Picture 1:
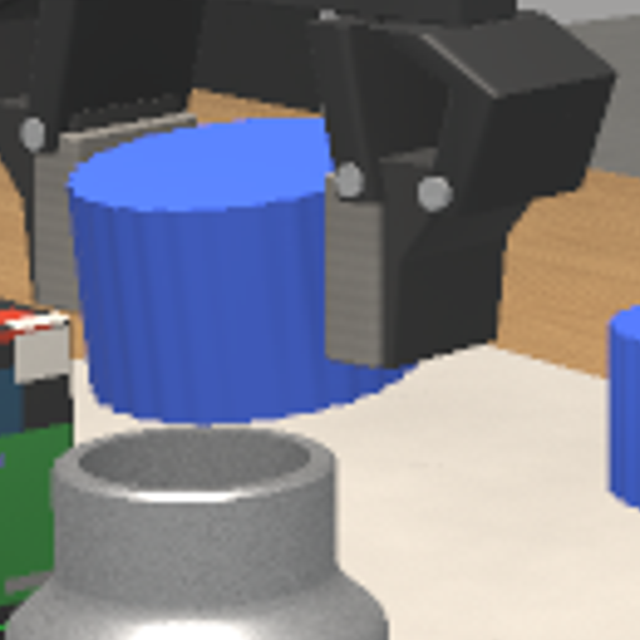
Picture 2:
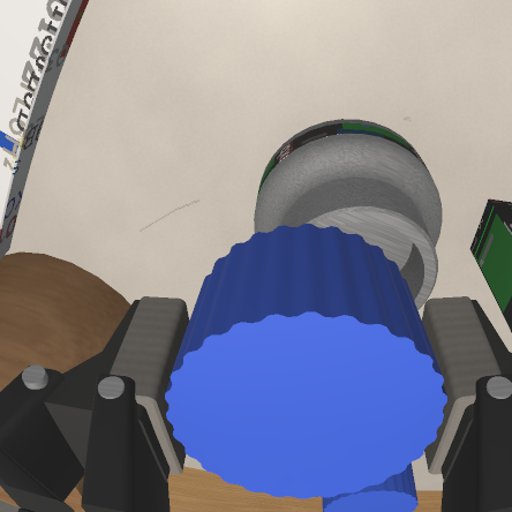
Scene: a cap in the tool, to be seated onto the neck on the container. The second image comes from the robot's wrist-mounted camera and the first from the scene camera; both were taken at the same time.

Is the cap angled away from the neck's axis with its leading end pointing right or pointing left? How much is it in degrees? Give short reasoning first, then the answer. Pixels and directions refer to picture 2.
Leading end at (305, 321)
30 mm back along its center line: (306, 420)
If it were straight, that would be at (304, 432)
The difference has a component of 3.4 px right
At about 5.74 px/mm, that's 3.4 / 5.74 = 0.6 mm
Its tail end leans asin(0.6 / 30) = 1° that way, so its leading end points left
Answer: 1° left

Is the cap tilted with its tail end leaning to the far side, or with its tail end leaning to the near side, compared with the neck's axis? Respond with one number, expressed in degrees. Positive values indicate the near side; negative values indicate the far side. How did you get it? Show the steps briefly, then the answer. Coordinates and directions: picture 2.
If it were straight, the cap would be seen about 43° from end-on
It's seen about 36° from end-on
Its tail end leans 43 - 36 = 7° to the near side, so its leading end points to the far side
Answer: +7

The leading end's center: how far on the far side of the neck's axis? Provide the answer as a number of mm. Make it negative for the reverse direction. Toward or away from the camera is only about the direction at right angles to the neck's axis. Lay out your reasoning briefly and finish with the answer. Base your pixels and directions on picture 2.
Picture 2: leading end at (305, 321), neck at (357, 280)
Picture 1: leading end at (257, 368), neck at (195, 458)
Let g be the gap along the axis, d the offset away from picture 2's camera, and s the offset to the right in picture 2
s ≈ -13.1 mm
In picture 2 it looks 7.5 mm out along the axis: 0.62 g + 0.78 d + 0.07 s = 7.5
In picture 1 it looks 12.7 mm out along the axis: 0.97 g + 0.19 d + 0.16 s = 12.7
Solving: g = 15.6 mm, d = -1.6 mm
Answer: -1.6
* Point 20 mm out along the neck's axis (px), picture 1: (193, 325)
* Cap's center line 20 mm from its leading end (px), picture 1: (243, 236)
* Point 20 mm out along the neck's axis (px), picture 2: (365, 336)
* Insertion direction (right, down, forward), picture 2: [0.00, -0.41, 0.91]
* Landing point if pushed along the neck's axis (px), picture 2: (305, 279)
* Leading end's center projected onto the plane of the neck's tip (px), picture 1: (258, 473)

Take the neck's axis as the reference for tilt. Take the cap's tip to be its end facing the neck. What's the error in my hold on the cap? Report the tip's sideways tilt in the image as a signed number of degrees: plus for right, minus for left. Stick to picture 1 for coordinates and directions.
5°

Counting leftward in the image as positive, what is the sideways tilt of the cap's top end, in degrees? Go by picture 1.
5°

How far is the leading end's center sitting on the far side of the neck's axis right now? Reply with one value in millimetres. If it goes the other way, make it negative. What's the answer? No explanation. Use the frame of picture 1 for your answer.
-9.5
